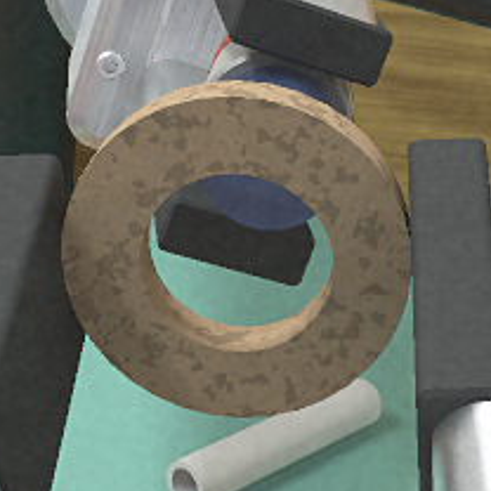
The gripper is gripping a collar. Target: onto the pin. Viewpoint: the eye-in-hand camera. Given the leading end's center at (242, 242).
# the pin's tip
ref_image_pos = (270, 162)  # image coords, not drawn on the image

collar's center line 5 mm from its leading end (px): (237, 263)
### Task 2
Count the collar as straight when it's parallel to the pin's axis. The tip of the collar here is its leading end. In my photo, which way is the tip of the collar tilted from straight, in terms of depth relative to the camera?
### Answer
Toward the camera
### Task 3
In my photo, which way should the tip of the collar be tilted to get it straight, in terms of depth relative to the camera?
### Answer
Away from the camera
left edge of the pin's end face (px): (198, 150)
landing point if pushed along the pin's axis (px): (256, 165)
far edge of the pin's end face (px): (259, 229)
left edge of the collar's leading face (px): (74, 214)
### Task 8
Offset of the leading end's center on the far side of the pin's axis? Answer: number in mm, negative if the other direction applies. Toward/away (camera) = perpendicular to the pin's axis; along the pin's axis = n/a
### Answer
0.7
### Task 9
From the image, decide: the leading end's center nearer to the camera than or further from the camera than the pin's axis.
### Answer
further
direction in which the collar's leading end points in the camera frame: [0.01, -0.39, 0.92]
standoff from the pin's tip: 28.1 mm
